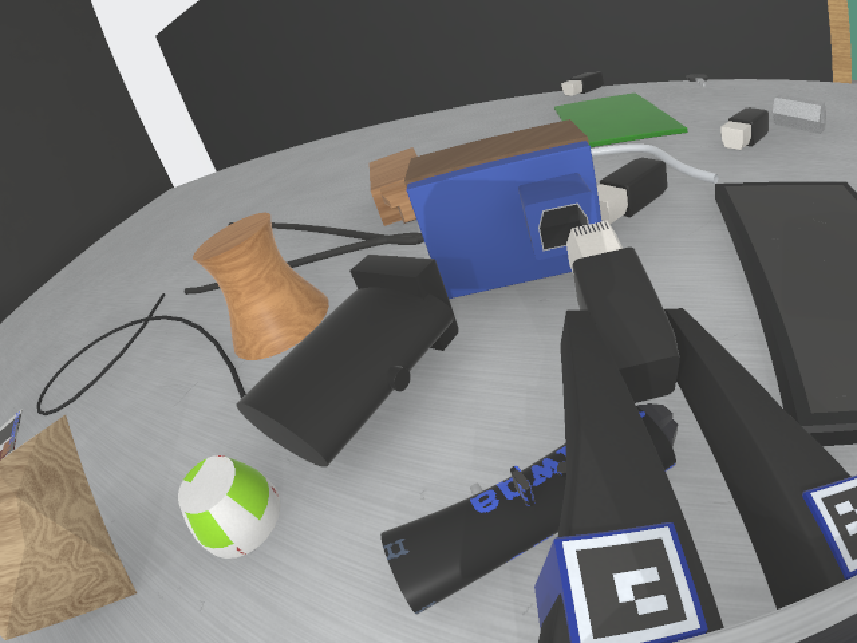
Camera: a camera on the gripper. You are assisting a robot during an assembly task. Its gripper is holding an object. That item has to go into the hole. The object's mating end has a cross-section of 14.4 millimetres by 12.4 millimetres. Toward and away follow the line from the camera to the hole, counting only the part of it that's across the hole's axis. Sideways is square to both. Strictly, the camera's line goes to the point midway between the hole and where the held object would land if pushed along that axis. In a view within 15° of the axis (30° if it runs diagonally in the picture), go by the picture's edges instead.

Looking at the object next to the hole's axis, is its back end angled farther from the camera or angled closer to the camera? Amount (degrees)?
farther, 10.0°

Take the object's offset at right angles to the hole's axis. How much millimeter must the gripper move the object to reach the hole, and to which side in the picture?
5.4 mm to the left

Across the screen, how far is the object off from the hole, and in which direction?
5.4 mm to the right
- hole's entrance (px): (563, 226)
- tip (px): (591, 241)
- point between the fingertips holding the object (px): (622, 324)
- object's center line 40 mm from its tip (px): (634, 352)
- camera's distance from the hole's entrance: 14.5 cm
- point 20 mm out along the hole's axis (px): (578, 258)
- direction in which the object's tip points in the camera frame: [0.00, -0.73, 0.69]
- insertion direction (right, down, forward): [0.05, -0.60, 0.80]
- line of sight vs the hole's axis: 27.8°
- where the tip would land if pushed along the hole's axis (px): (580, 221)
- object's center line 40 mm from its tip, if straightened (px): (634, 329)
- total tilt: 10.3°
